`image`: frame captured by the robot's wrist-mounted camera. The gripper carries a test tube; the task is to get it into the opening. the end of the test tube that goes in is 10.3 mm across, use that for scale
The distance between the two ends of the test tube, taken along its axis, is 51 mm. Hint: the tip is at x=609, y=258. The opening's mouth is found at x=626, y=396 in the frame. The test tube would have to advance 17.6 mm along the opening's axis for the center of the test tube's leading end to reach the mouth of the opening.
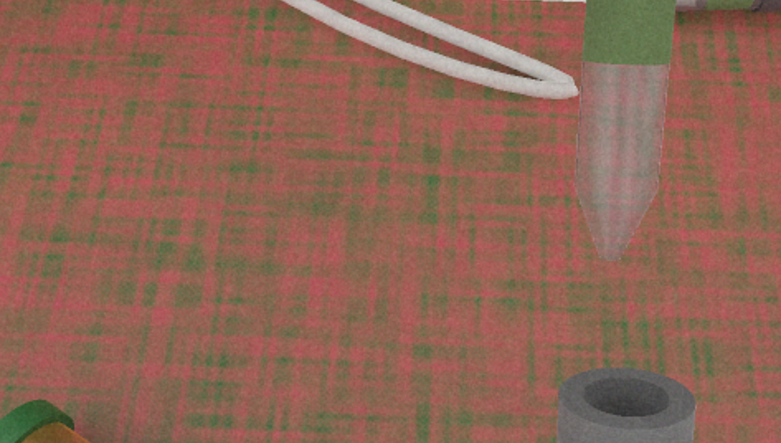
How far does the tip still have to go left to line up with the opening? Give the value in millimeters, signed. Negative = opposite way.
-2.9

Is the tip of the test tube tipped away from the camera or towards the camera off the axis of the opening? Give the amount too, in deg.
2° towards

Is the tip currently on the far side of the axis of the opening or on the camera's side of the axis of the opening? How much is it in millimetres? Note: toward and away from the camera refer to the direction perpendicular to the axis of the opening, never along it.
3.6 mm to the far side

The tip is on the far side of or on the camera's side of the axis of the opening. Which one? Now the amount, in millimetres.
3.6 mm to the far side

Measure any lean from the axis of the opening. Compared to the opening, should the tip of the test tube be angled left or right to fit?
Right.

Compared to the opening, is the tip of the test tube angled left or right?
Left.

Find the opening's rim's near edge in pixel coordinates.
x=625, y=416

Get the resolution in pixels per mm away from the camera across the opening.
3.5

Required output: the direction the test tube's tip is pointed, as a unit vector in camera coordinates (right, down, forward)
[-0.02, 0.96, 0.29]

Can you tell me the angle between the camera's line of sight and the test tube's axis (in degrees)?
74

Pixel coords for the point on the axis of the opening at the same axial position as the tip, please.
x=633, y=268

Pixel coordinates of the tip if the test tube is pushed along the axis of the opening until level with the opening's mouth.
x=604, y=382
